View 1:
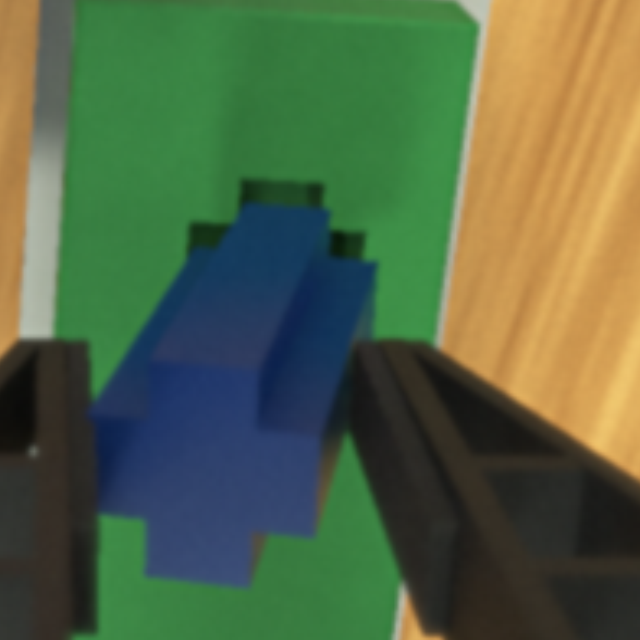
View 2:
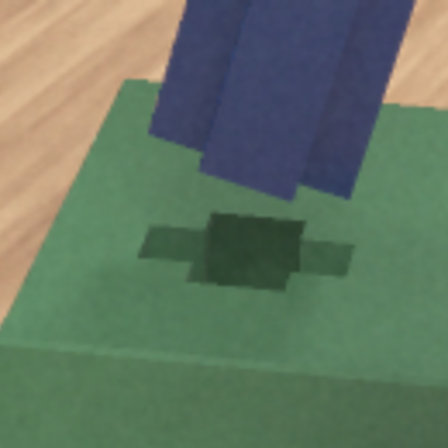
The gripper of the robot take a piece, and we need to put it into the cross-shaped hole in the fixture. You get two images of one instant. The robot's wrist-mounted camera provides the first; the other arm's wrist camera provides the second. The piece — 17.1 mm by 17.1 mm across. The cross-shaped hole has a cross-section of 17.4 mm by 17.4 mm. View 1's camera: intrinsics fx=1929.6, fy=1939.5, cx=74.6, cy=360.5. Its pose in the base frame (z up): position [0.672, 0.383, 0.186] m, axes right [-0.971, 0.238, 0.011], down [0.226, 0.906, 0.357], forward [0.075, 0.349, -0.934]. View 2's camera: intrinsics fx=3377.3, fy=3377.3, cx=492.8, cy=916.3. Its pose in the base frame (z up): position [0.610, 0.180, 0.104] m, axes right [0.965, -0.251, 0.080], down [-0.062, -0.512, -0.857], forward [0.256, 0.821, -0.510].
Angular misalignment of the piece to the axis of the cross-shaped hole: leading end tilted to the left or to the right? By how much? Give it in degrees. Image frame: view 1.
Right, 13 deg
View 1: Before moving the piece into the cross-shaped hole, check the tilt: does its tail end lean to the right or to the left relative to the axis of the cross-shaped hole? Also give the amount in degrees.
Left, 13 deg
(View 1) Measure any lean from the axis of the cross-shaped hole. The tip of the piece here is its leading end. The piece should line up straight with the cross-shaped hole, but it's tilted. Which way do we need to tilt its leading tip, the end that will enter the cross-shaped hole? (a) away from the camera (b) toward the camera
b
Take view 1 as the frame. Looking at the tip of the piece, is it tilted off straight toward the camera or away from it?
Away
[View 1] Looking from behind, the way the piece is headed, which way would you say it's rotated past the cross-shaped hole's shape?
Counterclockwise.
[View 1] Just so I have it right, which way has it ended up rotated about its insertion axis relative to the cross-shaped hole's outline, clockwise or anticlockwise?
Anticlockwise
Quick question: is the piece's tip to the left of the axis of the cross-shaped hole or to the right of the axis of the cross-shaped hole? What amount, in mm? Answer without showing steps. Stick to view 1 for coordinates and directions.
0.0 mm
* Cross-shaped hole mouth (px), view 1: (273, 266)
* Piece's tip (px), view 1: (283, 295)
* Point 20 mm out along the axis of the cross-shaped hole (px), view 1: (298, 337)
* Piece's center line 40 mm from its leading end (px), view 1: (209, 456)
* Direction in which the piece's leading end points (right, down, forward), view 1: [0.24, -0.33, 0.91]
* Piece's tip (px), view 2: (251, 151)
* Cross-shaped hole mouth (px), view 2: (247, 250)
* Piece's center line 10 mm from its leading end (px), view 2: (287, 37)
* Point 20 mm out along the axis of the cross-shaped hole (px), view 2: (258, 12)
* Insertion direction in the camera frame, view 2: [-0.08, 0.86, 0.51]
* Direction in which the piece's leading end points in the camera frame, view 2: [-0.33, 0.80, 0.50]
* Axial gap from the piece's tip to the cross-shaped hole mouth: 8.5 mm
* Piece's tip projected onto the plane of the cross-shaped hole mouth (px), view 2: (247, 250)
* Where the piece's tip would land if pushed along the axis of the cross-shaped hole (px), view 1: (273, 266)
